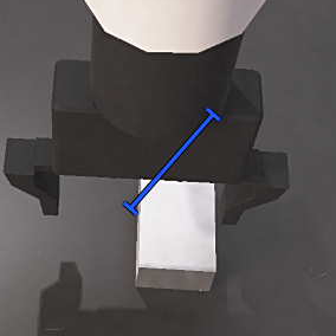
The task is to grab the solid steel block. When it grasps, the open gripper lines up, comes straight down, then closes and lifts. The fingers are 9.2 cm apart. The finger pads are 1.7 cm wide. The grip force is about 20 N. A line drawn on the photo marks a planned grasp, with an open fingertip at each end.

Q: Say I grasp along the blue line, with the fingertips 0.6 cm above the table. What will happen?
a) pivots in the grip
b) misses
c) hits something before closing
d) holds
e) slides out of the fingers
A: c
